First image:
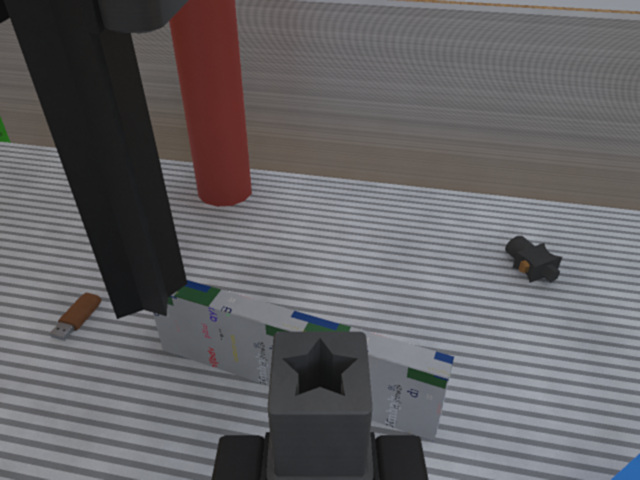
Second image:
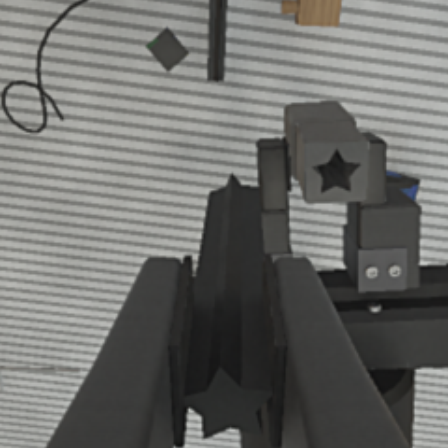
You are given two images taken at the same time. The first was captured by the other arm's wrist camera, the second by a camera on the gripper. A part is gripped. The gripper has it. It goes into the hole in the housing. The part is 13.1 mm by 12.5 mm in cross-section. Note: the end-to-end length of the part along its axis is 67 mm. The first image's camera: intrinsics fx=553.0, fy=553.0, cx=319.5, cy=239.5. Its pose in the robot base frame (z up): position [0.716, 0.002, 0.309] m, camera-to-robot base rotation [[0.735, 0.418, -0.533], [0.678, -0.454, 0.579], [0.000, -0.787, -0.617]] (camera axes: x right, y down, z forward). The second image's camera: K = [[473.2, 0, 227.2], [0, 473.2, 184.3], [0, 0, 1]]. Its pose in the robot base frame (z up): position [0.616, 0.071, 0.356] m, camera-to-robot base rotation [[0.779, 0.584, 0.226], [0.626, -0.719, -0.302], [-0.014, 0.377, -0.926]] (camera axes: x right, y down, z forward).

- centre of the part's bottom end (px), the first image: (147, 294)
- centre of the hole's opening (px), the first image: (319, 368)
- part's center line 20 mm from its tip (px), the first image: (119, 198)
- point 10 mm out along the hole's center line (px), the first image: (319, 332)
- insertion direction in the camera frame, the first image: [0.00, 0.79, 0.62]
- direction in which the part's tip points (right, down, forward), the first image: [0.02, 0.78, 0.62]
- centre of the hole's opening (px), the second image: (336, 173)
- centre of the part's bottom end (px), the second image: (235, 196)
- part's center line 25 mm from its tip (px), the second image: (233, 244)
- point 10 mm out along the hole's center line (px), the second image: (343, 186)
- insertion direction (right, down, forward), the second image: [0.01, -0.38, 0.93]
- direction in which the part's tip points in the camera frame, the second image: [0.03, -0.39, 0.92]
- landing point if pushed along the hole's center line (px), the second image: (235, 172)
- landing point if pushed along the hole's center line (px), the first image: (165, 360)
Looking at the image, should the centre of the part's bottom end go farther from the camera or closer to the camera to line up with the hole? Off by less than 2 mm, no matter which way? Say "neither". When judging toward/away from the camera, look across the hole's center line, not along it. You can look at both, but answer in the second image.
farther
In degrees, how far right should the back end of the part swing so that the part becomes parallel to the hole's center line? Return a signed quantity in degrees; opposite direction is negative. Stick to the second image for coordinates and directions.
1
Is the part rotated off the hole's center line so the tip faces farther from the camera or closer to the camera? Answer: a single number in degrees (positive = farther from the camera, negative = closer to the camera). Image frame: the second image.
0
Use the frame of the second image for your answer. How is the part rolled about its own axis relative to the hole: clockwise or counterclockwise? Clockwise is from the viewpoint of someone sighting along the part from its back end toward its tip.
counterclockwise
